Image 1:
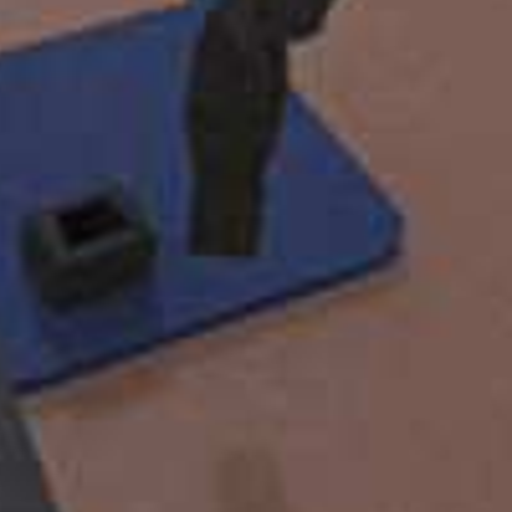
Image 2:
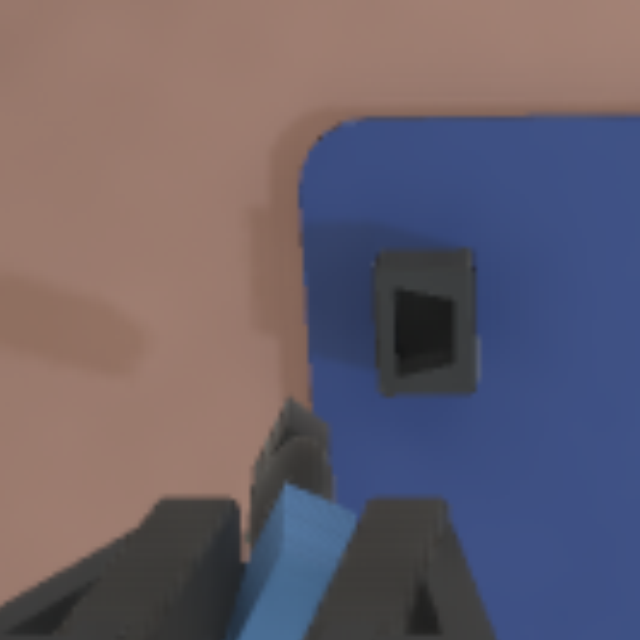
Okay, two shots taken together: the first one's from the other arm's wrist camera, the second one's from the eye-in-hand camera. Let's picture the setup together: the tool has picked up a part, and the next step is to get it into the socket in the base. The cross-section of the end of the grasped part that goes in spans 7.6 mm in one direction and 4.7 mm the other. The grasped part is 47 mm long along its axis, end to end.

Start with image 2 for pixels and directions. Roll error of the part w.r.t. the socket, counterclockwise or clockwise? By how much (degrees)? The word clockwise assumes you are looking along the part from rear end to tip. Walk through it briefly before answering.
Across its tip, its midline runs from (271, 429) to (317, 450)
Matched to the socket, that would run from (268, 441) to (320, 438)
So it's rolled about 28° clockwise
So: Clockwise, 28°

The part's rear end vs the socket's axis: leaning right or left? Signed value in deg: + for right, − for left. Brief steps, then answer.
Tip at (294, 440)
30 mm back along its center line: (288, 554)
If it were straight, that would be at (253, 554)
The difference has a component of 33.5 px right
At about 12.87 px/mm, that's 33.5 / 12.87 = 2.6 mm
Its rear end leans asin(2.6 / 30) = 5° that way, so its tip points left
So: 5

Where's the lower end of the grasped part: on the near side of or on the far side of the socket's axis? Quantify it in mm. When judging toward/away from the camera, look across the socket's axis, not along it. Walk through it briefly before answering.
Image 2: tip at (294, 440), socket at (424, 332)
Image 1: tip at (220, 243), socket at (90, 221)
Let g be the gap along the axis, d the offset away from image 2's camera, and s the offset to the right in image 2
s ≈ -9.0 mm
In image 2 it looks 12.1 mm out along the axis: 0.25 g + 0.96 d + 0.09 s = 12.1
In image 1 it looks -0.8 mm out along the axis: 0.71 g + 0.18 d + 0.68 s = -0.8
Solving: g = 4.4 mm, d = 12.3 mm
So: Far side, 12.3 mm

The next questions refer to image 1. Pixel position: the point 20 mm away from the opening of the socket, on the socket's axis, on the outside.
(106, 85)

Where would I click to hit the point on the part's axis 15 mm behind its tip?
(232, 132)

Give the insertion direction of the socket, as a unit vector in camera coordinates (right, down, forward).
[-0.11, 0.74, 0.67]

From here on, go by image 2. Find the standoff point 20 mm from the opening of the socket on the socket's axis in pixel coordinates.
(414, 391)

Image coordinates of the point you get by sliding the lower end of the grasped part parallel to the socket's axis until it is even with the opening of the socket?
(299, 426)

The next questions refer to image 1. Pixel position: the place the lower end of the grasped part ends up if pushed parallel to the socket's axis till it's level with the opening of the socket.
(215, 271)
